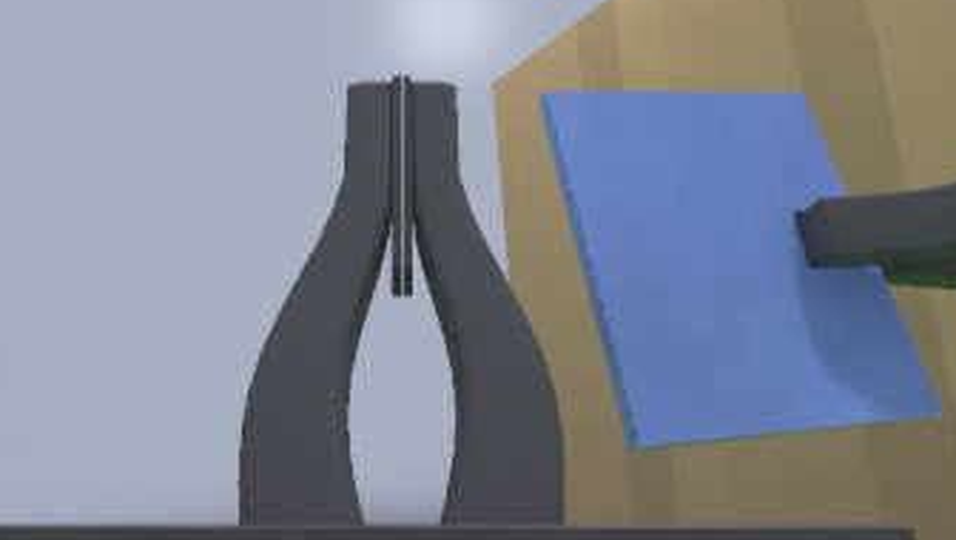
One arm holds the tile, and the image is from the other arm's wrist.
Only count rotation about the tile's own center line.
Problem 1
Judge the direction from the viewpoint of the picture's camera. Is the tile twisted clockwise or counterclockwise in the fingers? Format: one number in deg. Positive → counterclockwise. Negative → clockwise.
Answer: 5

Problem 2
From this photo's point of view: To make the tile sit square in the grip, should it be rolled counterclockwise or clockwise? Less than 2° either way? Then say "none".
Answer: clockwise

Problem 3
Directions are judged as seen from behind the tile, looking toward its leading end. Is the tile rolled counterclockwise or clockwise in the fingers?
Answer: clockwise
